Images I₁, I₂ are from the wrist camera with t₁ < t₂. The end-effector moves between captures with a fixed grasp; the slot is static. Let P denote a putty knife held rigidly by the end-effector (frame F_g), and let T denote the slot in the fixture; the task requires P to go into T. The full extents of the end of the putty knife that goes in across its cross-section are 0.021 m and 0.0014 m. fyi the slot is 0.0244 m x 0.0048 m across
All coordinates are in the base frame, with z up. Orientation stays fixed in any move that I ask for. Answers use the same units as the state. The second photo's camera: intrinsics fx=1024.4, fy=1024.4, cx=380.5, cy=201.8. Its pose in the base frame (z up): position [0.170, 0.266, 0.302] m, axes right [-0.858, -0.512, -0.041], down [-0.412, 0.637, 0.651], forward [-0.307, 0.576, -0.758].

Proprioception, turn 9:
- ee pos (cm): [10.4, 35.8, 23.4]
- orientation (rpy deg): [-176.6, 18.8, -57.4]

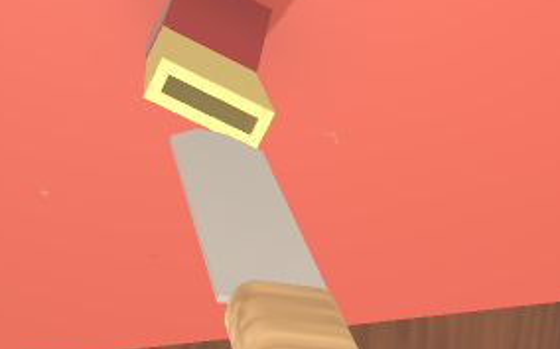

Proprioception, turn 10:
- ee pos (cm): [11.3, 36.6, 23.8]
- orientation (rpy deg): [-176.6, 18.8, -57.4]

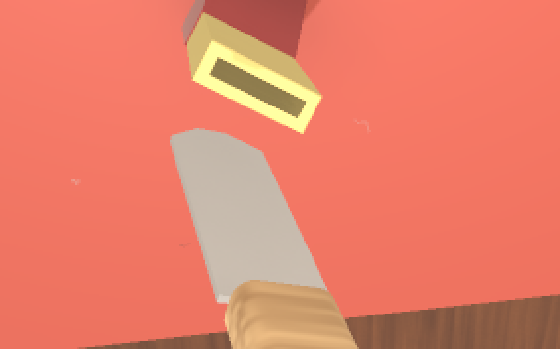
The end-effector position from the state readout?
[11.3, 36.6, 23.8]
